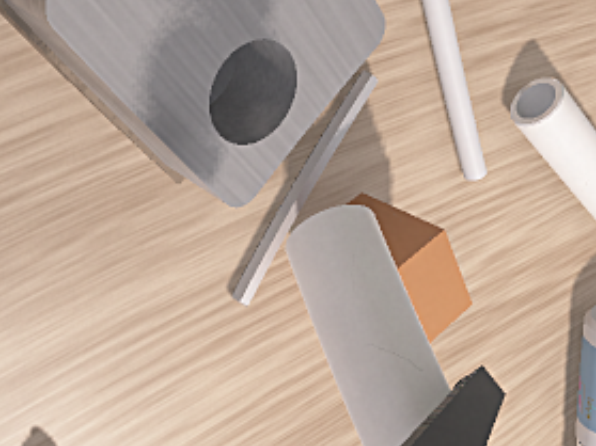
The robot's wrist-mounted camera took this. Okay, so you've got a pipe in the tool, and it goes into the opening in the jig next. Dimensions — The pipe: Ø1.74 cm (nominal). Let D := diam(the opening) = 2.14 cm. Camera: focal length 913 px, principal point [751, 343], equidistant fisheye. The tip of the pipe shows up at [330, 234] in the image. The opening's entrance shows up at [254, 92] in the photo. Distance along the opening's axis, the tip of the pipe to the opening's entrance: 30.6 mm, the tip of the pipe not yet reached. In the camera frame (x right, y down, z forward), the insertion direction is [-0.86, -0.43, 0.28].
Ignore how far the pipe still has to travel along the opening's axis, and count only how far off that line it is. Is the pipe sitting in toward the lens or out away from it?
out
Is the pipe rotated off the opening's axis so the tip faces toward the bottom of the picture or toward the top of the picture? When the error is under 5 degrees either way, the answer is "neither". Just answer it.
Up
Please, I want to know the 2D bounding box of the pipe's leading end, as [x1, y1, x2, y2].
[285, 204, 374, 262]
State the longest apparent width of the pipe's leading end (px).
96 px
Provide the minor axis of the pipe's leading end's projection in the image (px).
47 px
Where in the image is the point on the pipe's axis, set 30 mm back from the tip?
[390, 380]
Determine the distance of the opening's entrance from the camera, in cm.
18.6 cm
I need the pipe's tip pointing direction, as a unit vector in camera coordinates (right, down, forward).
[-0.49, -0.85, 0.19]
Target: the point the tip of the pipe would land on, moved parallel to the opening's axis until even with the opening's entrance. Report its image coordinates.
[237, 178]
